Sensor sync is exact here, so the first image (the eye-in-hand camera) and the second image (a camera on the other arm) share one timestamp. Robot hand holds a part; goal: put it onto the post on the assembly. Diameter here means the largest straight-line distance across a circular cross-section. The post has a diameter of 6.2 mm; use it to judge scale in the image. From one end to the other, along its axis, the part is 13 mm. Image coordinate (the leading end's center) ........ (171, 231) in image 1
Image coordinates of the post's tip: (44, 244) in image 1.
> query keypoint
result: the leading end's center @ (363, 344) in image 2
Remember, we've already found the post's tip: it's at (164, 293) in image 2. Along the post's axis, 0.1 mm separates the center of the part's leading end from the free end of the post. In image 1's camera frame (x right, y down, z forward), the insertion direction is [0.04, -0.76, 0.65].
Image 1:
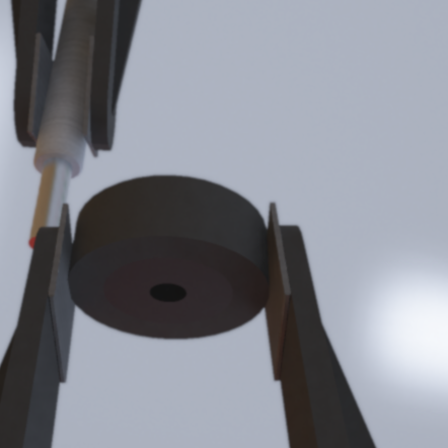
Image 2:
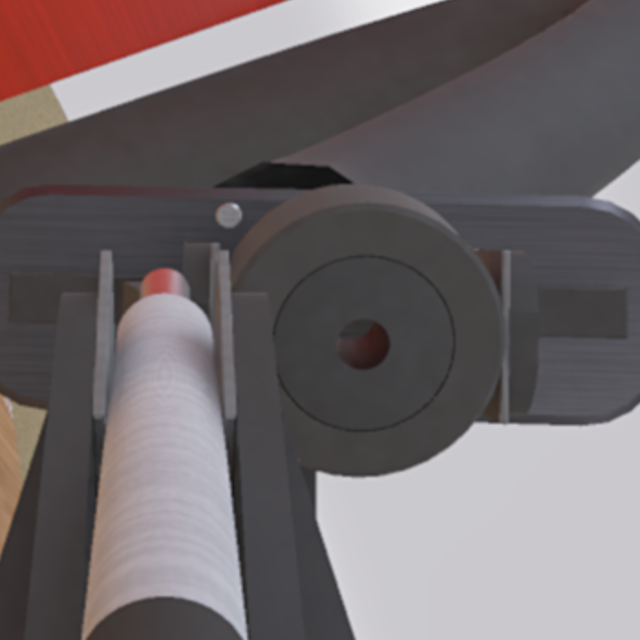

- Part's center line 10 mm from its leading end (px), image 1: (168, 276)
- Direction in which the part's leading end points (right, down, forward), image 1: [0.04, -0.76, 0.65]
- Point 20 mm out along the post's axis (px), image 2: (164, 256)
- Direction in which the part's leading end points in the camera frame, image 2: [0.00, 0.18, -0.98]
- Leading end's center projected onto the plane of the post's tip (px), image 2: (363, 345)
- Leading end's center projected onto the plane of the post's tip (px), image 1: (171, 230)
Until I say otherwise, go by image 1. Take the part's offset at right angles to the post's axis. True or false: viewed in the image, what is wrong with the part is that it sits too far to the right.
True
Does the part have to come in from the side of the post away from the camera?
No
